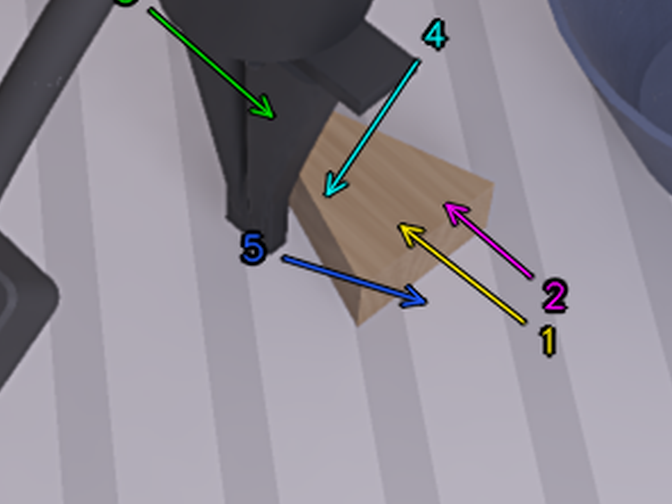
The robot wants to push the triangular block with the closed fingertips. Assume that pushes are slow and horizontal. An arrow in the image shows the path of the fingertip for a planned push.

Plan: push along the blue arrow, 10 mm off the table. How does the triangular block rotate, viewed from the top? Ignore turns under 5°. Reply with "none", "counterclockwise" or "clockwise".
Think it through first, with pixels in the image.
The push goes from (284, 258) to (422, 301).
In the image, it goes mostly right.
The center of mass is at (361, 198).
The push's line passes below the center of mass.
Pushing right, below the center of mass, turns it counterclockwise.
Answer: counterclockwise
